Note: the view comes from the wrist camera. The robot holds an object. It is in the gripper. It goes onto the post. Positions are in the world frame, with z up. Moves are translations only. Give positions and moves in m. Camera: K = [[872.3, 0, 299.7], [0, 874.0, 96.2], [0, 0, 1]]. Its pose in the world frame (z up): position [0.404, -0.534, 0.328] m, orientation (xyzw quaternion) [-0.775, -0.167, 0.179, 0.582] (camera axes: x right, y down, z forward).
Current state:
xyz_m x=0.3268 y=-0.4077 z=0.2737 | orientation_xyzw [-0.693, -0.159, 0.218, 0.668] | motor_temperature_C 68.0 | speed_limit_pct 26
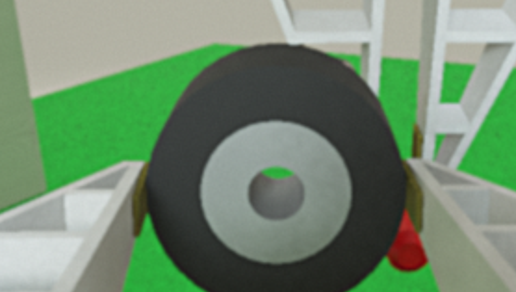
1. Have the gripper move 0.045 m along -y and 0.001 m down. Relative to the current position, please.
x=0.0000 y=-0.0450 z=-0.0010
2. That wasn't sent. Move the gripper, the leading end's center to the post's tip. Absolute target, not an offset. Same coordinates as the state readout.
x=0.3475 y=-0.3942 z=0.2494
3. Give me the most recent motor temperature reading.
68.0 C
